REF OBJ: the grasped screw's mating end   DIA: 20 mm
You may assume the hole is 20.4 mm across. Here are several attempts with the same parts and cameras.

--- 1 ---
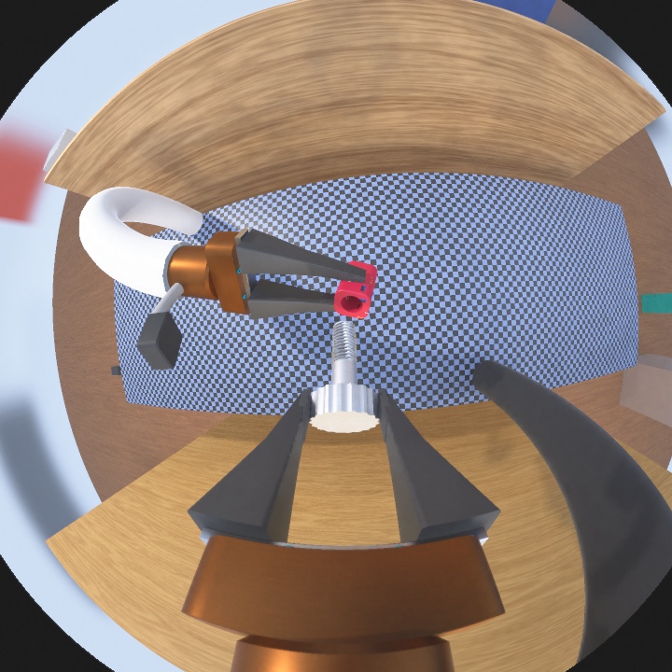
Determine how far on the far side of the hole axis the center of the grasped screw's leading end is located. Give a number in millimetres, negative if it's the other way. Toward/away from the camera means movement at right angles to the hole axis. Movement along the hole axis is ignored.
+6.3
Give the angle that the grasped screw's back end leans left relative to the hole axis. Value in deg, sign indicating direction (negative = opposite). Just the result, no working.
-13
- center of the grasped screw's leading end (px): x=344, y=327

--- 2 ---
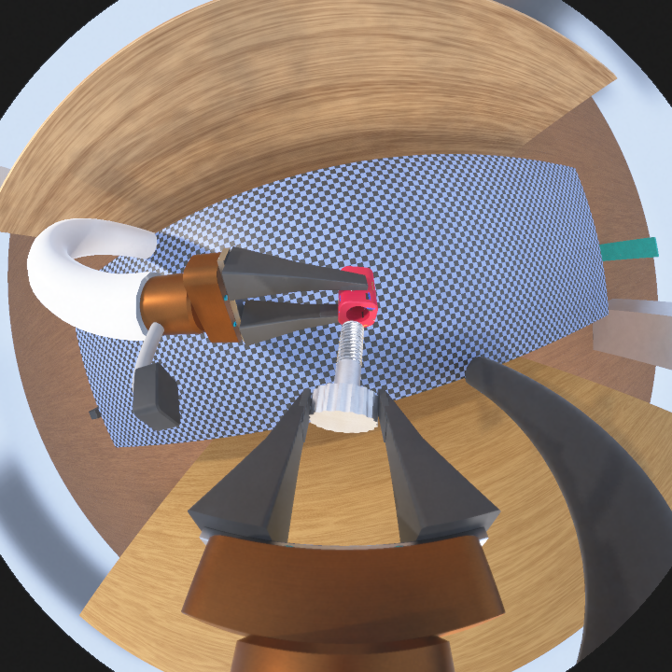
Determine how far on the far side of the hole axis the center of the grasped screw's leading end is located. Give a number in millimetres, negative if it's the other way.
+8.0
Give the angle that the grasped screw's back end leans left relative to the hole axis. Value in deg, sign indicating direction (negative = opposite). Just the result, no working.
+6
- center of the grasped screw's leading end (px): x=352, y=327

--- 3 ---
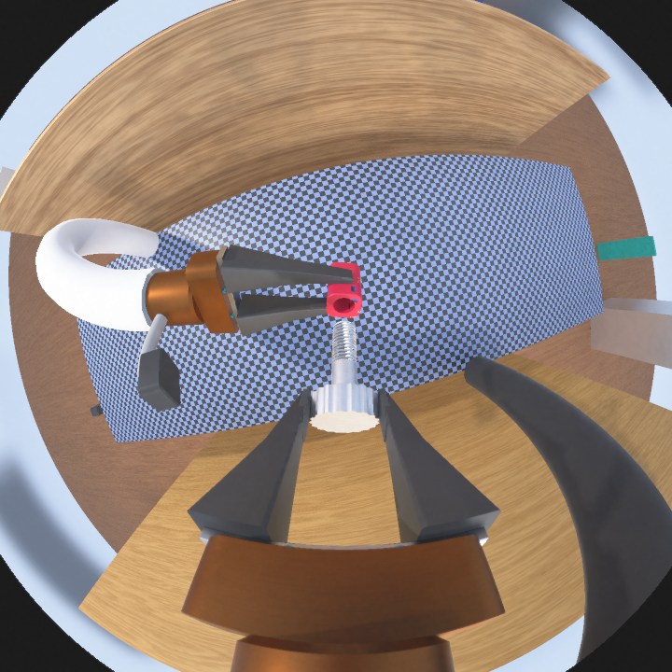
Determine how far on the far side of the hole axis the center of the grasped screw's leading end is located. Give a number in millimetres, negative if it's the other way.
0.0
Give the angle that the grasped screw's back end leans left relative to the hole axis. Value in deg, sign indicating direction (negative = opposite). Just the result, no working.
0
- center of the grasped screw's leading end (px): x=344, y=327
